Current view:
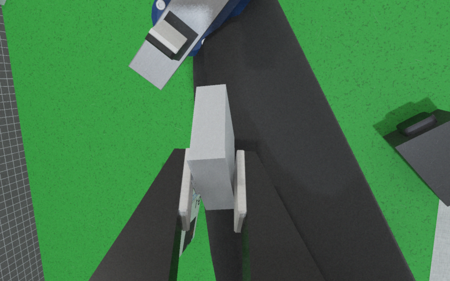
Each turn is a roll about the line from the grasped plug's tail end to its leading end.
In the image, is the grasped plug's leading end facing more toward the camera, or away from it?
Away
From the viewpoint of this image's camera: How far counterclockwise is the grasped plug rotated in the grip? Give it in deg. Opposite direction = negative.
10.2
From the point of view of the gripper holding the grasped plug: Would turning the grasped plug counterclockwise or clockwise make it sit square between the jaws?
Clockwise
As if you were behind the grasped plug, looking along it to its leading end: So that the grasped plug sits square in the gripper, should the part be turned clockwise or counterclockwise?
Clockwise
